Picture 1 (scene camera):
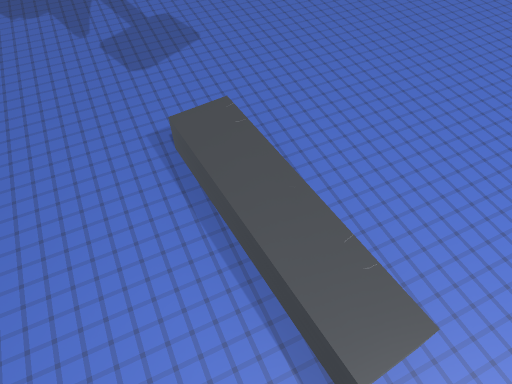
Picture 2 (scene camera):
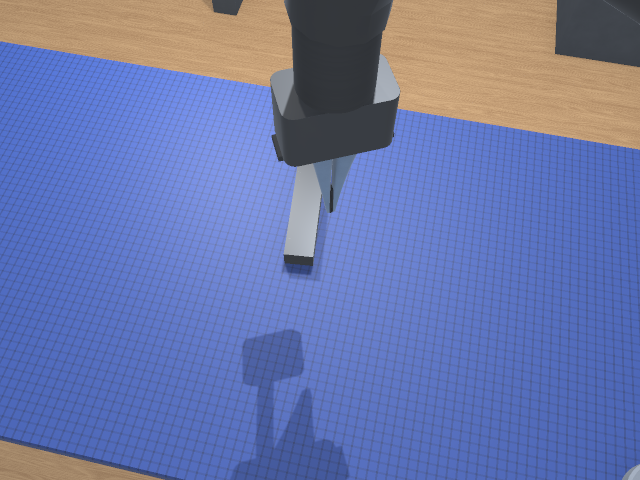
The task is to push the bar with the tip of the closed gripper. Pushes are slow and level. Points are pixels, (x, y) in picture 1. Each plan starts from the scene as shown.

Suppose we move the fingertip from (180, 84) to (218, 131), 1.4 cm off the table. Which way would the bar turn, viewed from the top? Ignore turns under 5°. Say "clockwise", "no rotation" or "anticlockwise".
no rotation

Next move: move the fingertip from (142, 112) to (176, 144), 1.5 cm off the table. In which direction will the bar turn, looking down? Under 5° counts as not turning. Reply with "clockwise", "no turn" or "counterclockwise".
no turn

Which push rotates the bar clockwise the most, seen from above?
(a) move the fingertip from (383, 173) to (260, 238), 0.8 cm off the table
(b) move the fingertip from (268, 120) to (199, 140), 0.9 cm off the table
(a)
